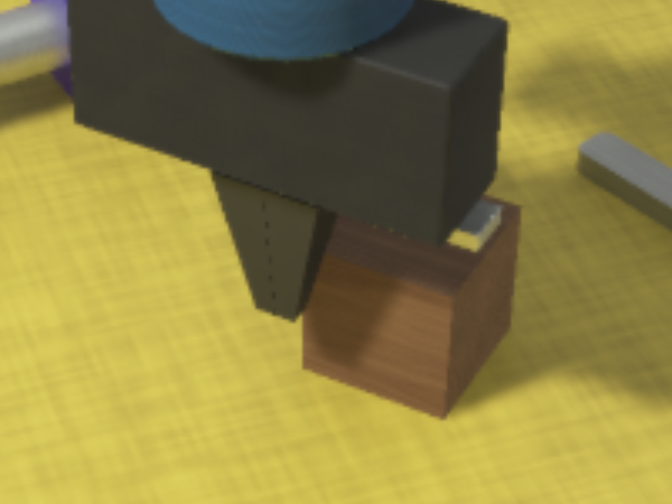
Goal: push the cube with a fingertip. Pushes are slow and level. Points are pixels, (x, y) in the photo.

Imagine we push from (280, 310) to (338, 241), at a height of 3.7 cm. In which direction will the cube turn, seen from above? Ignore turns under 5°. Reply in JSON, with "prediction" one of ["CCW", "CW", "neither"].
{"prediction": "CW"}
